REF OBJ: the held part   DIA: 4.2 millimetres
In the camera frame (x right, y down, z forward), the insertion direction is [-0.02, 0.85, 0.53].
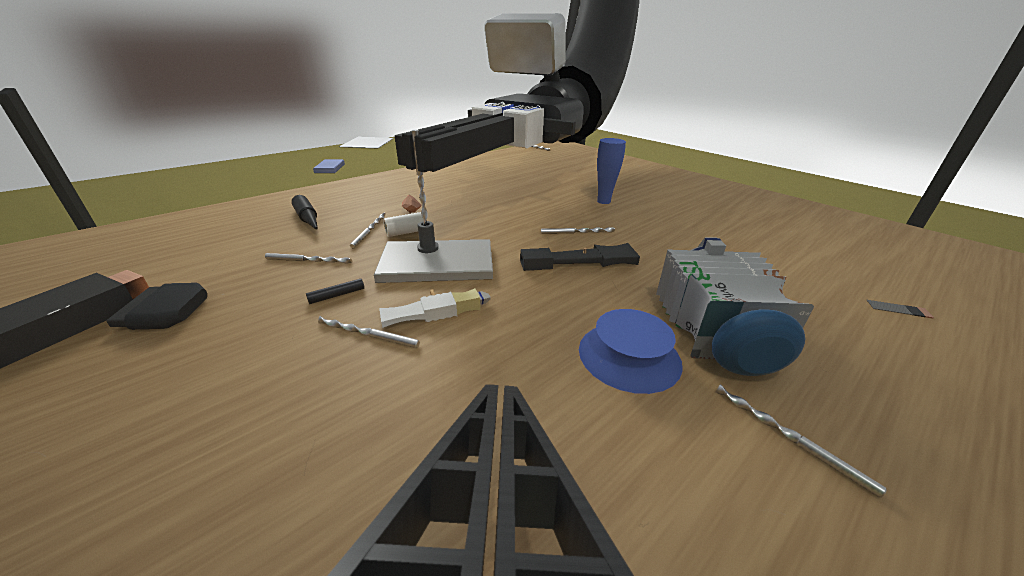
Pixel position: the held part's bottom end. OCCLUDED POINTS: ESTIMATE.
[425, 223]

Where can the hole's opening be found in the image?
[425, 223]

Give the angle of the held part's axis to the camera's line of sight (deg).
67 degrees

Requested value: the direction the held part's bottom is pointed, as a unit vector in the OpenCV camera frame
[-0.02, 0.85, 0.53]

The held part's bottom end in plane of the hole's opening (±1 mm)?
yes

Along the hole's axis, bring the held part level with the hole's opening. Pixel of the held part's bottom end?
[425, 223]

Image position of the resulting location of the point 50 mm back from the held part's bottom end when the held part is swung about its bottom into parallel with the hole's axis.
[417, 146]

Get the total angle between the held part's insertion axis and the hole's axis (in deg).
0 degrees
